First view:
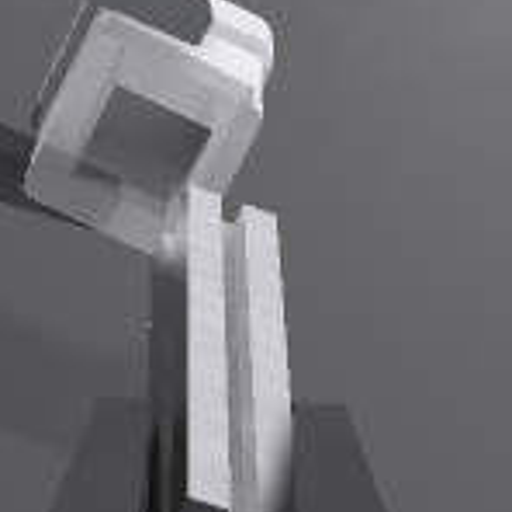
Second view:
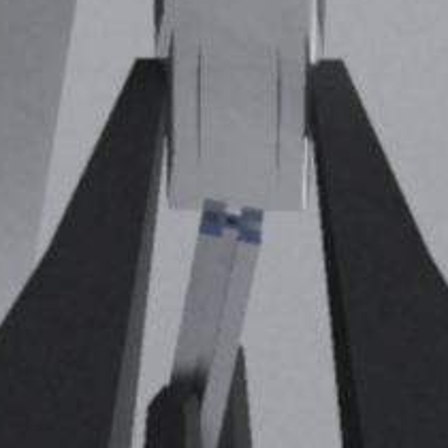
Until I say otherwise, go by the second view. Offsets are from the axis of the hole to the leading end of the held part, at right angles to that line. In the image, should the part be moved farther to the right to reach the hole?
Yes

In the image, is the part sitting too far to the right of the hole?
No

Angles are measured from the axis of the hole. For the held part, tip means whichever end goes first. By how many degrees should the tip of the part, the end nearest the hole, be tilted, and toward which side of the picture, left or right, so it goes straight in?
10° to the left

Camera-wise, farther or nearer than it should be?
Farther

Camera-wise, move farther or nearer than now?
Nearer

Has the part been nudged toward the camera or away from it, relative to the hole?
Away from it

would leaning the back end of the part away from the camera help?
no

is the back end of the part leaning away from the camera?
yes
